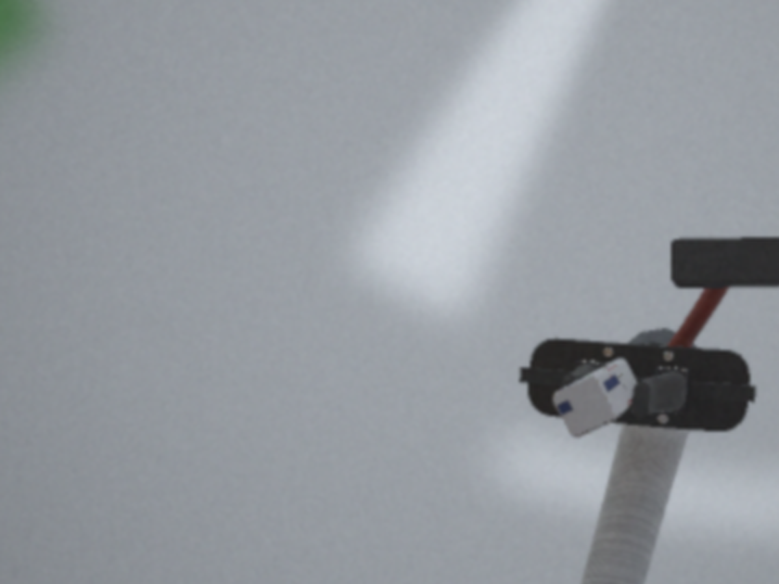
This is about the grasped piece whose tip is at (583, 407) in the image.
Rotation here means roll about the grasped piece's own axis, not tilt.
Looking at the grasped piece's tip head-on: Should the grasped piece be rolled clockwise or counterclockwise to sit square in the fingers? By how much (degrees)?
31° clockwise
